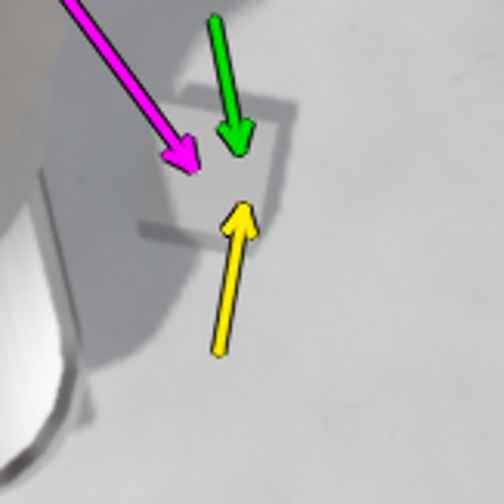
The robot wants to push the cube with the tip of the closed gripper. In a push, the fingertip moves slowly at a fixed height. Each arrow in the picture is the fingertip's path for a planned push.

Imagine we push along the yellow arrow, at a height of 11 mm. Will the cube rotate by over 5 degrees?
Yes.

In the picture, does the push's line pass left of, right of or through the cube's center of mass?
Right of it

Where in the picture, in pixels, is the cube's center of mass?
(206, 182)

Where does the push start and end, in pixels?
From (218, 352) to (243, 208)
